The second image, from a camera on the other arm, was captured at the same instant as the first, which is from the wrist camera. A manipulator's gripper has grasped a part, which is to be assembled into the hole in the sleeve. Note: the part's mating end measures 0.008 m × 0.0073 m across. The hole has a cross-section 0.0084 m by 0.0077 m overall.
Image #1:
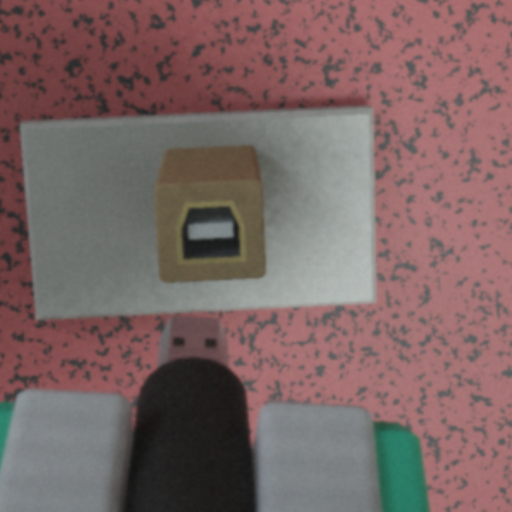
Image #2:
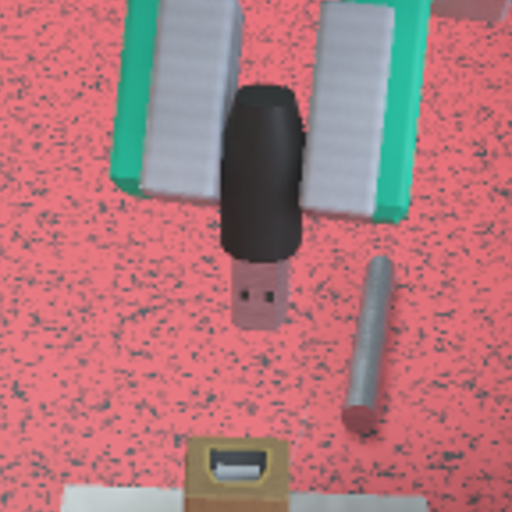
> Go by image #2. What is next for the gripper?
Tilt the part's tail end 5° toward the camera, pivoting on its tip. Twist it 6° counterclockwise, as seen from its tail end. Move the part 2.1 mm left and 5.8 mm toward the camera. Then slide it straight in.
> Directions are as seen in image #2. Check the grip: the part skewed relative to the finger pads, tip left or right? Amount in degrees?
Right, 2°
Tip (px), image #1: [193, 343]
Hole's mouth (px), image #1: [210, 232]
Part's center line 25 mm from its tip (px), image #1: [190, 499]
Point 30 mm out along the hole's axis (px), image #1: [208, 325]
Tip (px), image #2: [258, 319]
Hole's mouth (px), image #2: [237, 465]
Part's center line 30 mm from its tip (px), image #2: [264, 125]
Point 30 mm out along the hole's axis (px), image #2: [244, 296]
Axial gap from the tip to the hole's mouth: 22.3 mm
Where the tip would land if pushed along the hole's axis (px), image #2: [252, 442]
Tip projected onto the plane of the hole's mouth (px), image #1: [197, 271]
